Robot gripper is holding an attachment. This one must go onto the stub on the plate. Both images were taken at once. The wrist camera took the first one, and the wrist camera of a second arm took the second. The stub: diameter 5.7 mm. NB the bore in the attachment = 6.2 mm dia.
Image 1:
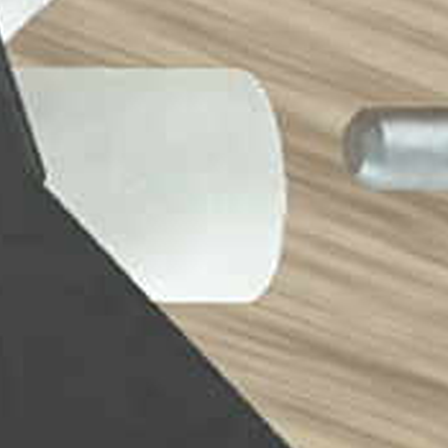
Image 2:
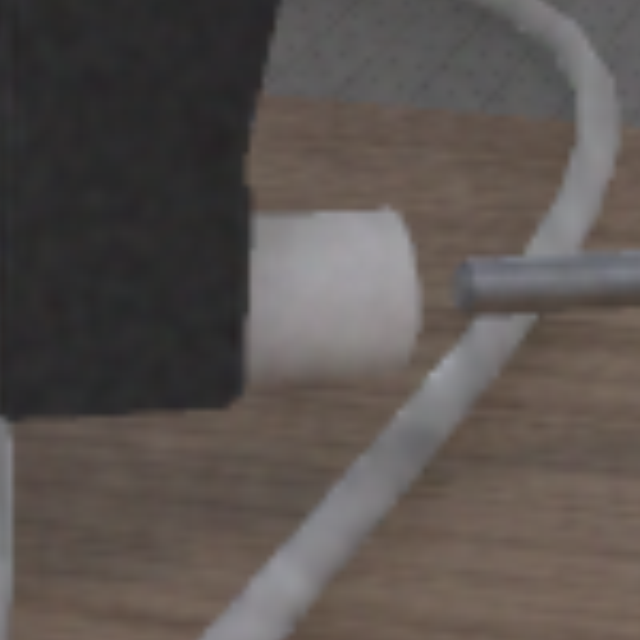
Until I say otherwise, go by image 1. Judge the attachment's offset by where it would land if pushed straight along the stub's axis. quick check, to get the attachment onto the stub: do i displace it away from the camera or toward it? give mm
toward the camera, 0.7 mm
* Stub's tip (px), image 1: [353, 147]
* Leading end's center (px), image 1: [243, 184]
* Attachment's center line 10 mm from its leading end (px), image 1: [95, 183]
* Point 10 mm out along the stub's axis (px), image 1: [203, 146]
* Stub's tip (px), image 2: [456, 289]
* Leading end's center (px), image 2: [395, 292]
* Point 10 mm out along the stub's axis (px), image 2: [359, 294]
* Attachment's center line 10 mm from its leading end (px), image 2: [295, 297]
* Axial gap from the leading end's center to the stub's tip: 7.1 mm
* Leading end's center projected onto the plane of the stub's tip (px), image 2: [465, 288]
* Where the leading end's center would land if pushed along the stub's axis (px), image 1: [350, 185]
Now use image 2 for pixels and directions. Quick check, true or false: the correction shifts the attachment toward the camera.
False
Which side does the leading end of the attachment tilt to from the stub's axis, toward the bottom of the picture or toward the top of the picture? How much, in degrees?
0.0 deg
